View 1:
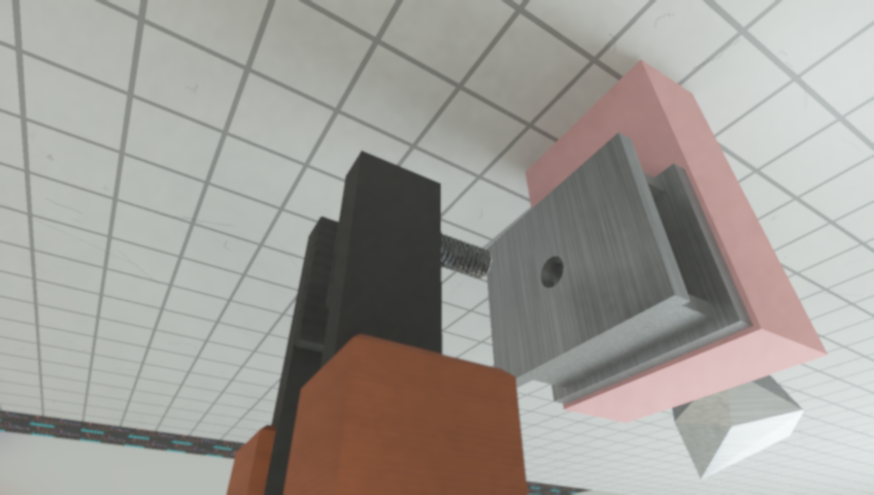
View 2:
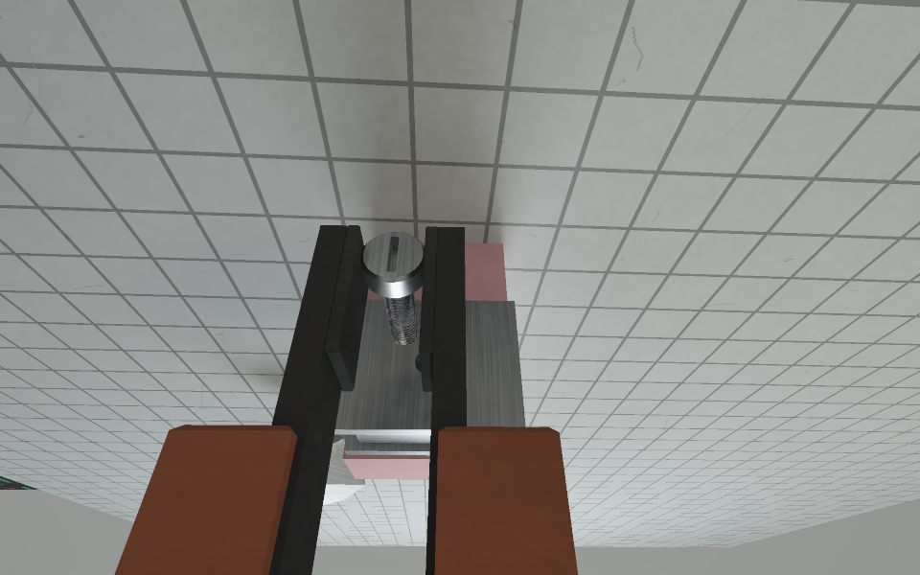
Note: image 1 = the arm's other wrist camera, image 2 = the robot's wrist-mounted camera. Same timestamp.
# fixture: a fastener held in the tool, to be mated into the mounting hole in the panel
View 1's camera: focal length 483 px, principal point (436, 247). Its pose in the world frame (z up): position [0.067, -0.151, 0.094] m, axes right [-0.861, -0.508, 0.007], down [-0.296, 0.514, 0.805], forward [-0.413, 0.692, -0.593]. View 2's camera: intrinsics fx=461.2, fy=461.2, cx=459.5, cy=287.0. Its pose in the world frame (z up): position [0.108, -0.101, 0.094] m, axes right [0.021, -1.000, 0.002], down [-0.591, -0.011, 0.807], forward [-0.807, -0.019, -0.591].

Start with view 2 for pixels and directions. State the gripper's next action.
Shift the fastener 4.6 mm to the right and 0.8 mm toward the viewer. Then guide it straight in.
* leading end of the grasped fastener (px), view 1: (483, 264)
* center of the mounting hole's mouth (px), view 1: (551, 271)
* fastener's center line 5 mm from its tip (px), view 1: (461, 257)
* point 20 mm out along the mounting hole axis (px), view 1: (464, 240)
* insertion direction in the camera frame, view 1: [0.86, 0.30, 0.41]
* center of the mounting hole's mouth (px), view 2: (428, 361)
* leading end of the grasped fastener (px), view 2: (404, 334)
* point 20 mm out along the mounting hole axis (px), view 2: (425, 316)
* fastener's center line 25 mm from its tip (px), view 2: (394, 261)
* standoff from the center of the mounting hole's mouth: 12.6 mm
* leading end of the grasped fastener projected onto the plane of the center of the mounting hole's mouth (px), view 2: (408, 361)
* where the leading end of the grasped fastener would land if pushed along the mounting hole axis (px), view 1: (535, 282)

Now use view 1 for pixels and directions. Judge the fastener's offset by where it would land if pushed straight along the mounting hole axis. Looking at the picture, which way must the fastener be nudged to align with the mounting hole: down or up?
Up

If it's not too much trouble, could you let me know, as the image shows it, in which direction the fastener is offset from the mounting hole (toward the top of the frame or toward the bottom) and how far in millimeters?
Toward the bottom of the frame, 3.0 mm
